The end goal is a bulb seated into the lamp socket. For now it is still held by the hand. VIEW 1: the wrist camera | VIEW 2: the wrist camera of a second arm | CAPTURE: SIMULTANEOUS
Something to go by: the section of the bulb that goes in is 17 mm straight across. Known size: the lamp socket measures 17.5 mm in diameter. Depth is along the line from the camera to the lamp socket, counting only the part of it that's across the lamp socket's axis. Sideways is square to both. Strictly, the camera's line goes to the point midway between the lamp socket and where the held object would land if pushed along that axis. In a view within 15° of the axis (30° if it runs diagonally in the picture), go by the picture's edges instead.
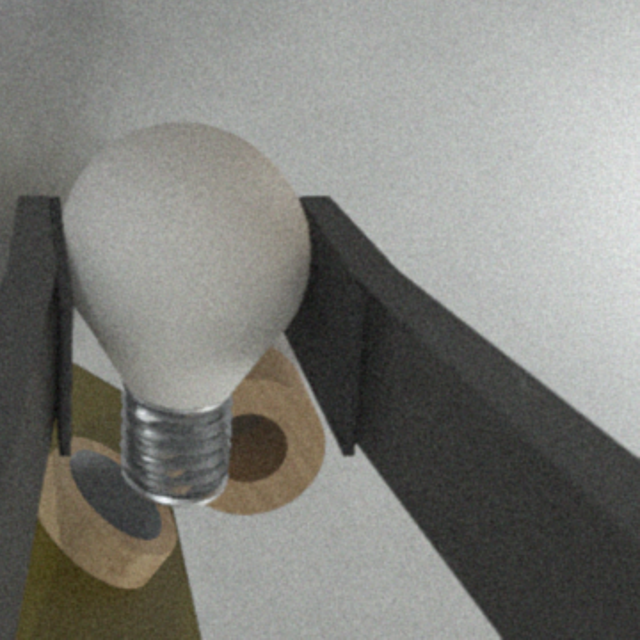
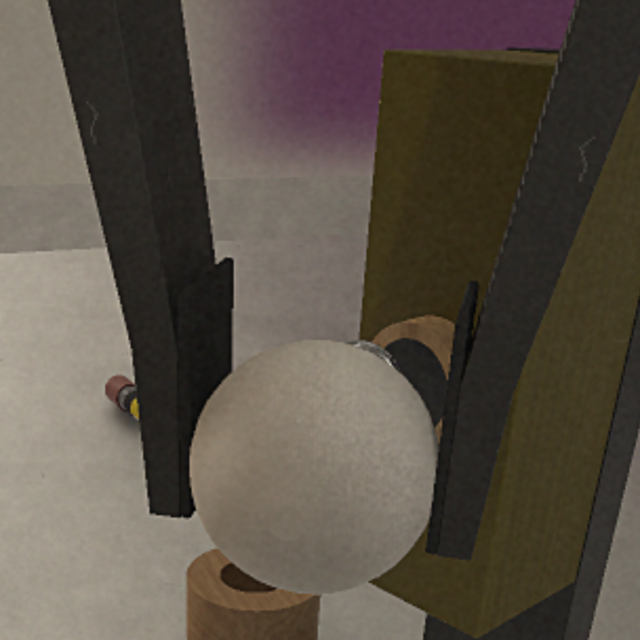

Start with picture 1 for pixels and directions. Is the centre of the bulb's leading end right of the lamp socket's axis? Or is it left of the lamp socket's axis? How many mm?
5.1 mm right

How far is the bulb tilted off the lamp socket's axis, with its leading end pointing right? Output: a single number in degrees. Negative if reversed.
29
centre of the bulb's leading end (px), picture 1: [173, 475]
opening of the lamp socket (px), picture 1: [115, 493]
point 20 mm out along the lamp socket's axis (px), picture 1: [189, 398]
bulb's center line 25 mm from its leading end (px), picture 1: [179, 329]
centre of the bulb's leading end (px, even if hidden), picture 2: [357, 384]
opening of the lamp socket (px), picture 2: [409, 387]
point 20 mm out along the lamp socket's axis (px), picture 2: [333, 411]
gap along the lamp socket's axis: 8.1 mm
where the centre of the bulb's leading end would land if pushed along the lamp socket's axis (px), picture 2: [387, 375]
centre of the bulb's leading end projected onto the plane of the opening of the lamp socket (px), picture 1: [144, 512]
